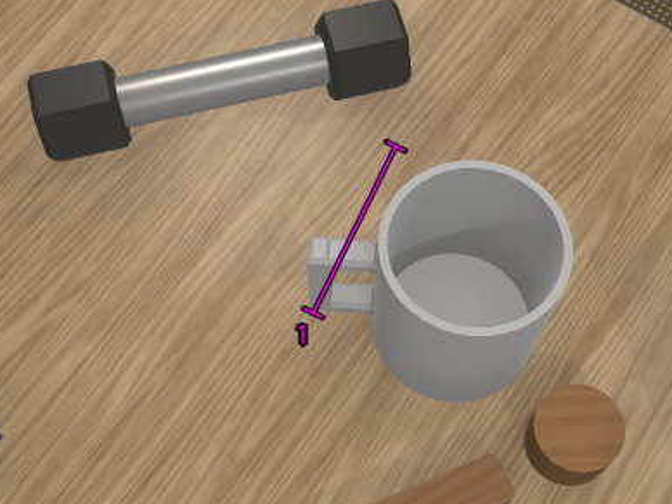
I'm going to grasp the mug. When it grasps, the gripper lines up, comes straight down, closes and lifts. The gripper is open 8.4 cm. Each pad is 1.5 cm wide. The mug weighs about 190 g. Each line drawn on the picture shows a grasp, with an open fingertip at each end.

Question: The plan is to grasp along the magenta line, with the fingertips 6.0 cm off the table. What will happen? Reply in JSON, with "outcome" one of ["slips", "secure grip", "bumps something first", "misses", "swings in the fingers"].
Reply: {"outcome": "secure grip"}
